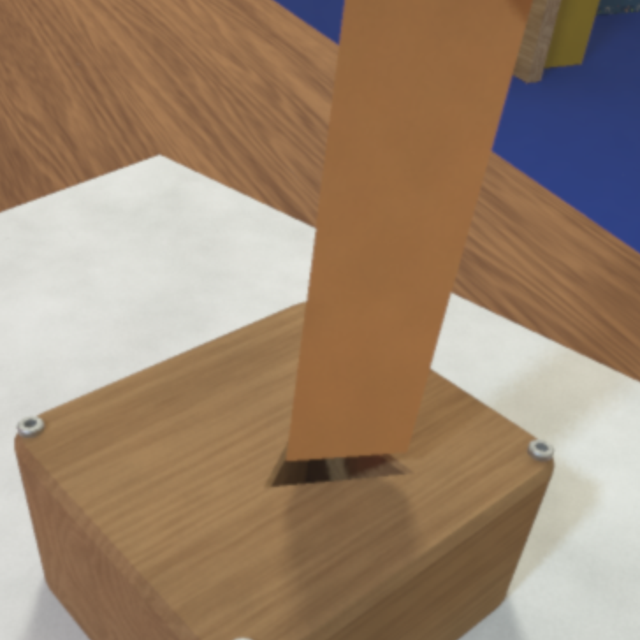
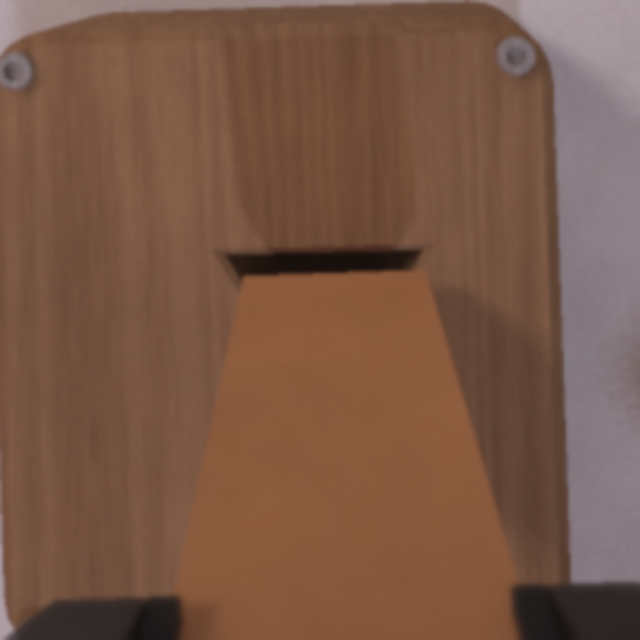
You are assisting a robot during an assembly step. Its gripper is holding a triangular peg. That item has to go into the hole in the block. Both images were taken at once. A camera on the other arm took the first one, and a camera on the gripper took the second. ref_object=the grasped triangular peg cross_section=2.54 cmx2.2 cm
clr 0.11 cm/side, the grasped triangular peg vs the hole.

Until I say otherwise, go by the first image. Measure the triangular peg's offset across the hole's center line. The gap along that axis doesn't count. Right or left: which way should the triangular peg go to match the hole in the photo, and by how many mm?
Left, 1 mm
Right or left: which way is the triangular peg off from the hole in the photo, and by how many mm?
Right, 1 mm
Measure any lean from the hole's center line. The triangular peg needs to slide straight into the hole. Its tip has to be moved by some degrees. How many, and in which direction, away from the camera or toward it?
2.4 degrees, toward the camera.
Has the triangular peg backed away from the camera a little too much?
No
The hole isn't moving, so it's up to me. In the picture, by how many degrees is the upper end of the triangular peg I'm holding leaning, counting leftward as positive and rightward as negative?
-2.4°
